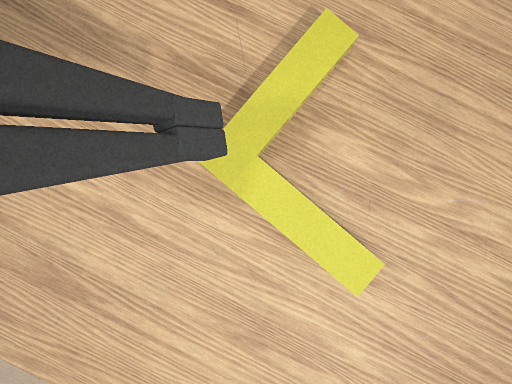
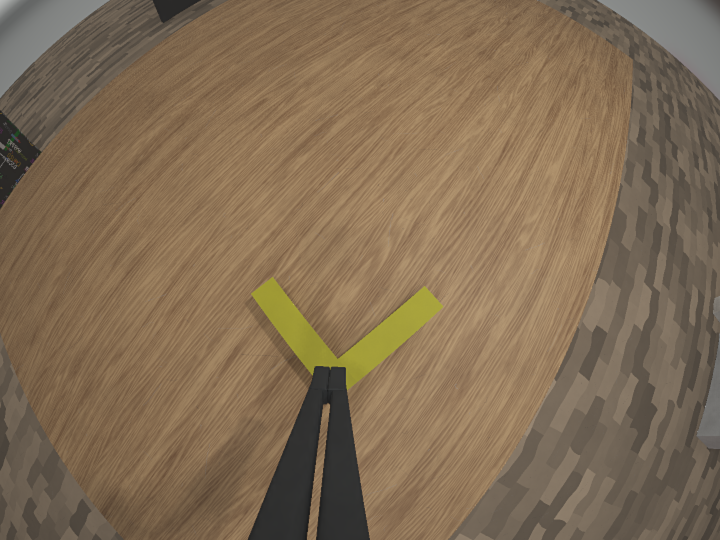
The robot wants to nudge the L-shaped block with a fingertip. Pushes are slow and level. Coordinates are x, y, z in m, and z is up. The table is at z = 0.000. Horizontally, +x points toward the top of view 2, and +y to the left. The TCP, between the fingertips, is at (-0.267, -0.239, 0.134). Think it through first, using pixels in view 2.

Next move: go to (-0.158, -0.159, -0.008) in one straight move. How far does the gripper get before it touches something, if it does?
Path of the gripper's tip: (330, 374) to (271, 275)
Height above the table: 0.134 m to -0.008 m
After 0.152 m, a finger hits the L-shaped block at (271, 293).
Answer: About 0.152 m
